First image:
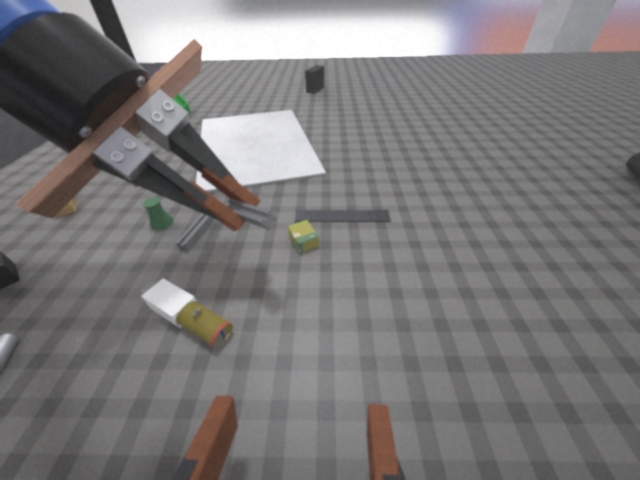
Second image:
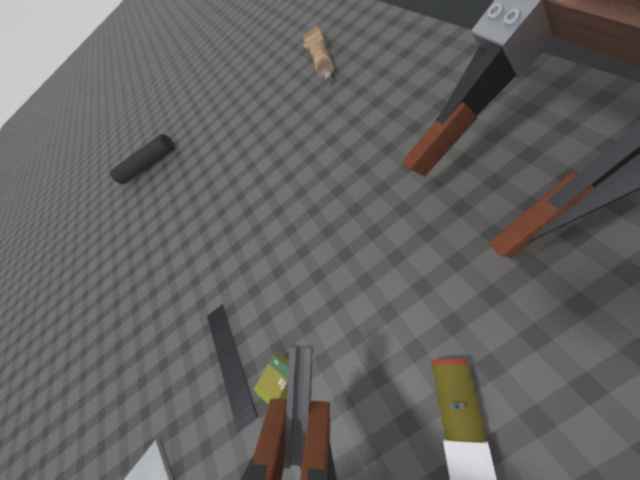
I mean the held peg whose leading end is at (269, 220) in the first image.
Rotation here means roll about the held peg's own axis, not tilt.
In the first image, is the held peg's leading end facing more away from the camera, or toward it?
Toward
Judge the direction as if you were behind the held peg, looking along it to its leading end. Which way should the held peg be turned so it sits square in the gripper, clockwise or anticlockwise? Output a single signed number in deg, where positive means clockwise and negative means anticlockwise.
0.0
